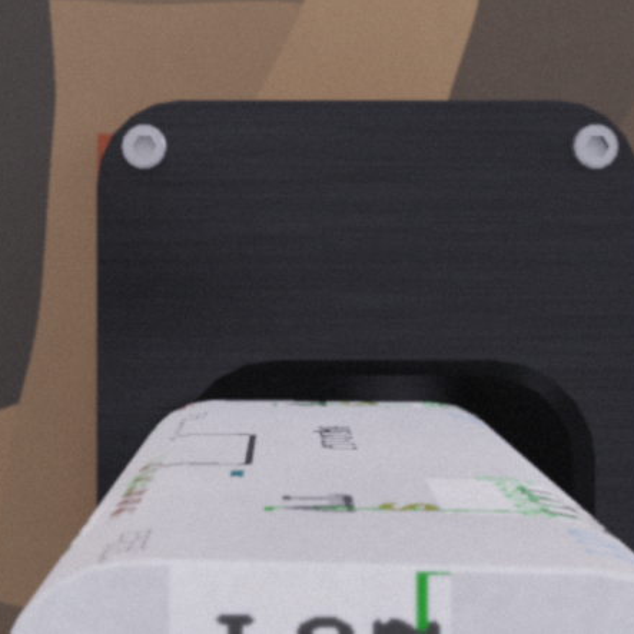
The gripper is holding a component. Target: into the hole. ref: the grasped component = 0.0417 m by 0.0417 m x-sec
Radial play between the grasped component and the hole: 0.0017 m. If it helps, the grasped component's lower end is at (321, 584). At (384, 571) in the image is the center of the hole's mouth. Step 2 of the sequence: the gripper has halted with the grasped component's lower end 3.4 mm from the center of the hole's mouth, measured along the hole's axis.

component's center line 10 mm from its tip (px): (324, 604)
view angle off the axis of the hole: 15°
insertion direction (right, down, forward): [0.00, 0.00, 1.00]
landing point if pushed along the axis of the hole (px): (318, 577)
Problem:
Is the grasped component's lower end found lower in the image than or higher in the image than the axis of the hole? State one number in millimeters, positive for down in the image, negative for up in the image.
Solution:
0.8
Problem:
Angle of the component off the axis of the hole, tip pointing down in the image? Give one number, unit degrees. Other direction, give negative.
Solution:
0
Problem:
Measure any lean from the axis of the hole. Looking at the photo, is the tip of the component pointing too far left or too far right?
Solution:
It's pointing too far right.
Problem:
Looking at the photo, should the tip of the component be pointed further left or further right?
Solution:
It should be pointed further left.
